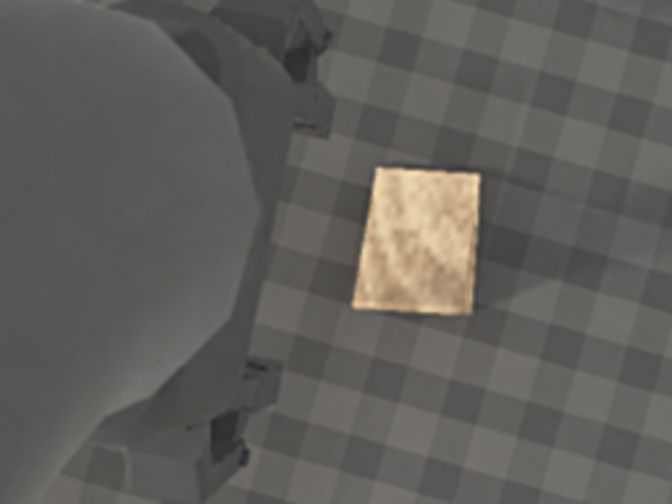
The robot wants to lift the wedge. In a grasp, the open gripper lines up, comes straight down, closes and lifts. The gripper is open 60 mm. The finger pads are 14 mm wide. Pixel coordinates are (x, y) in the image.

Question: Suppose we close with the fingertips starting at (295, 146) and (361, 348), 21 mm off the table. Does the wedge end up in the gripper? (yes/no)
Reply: no
